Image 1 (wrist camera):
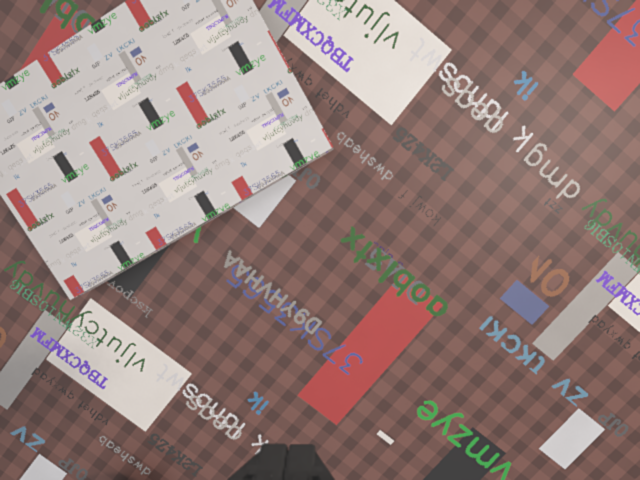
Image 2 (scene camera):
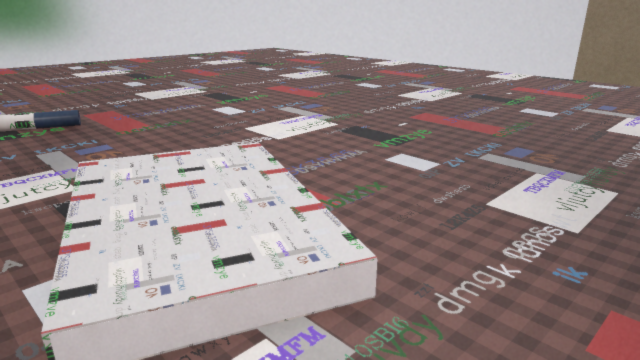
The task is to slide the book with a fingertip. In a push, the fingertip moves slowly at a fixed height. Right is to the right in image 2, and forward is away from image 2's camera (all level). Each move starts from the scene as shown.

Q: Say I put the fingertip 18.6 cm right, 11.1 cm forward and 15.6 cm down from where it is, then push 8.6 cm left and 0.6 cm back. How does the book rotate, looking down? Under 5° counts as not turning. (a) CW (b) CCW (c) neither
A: b

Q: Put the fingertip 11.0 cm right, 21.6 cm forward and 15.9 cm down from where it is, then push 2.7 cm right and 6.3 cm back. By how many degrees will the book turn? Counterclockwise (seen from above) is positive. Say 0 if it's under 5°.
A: -16

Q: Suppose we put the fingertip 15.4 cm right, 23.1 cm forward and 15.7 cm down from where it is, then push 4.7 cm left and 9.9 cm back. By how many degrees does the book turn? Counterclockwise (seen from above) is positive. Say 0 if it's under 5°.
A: 20

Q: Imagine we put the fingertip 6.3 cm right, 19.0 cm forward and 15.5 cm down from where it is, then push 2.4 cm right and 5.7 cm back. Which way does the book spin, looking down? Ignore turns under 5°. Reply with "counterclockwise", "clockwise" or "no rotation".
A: no rotation

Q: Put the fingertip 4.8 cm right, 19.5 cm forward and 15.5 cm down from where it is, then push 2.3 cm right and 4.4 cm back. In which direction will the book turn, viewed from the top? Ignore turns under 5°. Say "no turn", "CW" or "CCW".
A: no turn

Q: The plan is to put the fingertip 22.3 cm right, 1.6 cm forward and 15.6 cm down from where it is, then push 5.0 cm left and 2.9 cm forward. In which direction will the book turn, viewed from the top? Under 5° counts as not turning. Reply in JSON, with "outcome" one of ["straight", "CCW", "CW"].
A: {"outcome": "straight"}

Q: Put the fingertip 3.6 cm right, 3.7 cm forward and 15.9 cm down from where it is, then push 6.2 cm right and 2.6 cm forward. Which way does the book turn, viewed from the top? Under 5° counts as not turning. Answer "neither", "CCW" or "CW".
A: CCW

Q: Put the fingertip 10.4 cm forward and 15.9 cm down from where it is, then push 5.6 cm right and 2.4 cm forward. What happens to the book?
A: It slides, and turns clockwise by about 15° (seen from above).

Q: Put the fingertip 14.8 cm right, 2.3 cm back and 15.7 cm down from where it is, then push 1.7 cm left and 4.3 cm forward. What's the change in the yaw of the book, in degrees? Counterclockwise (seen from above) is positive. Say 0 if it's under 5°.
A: 0

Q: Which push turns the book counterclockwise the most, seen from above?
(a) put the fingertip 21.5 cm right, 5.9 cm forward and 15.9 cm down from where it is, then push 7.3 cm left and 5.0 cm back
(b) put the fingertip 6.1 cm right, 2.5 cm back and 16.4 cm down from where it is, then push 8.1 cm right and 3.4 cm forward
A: (b)
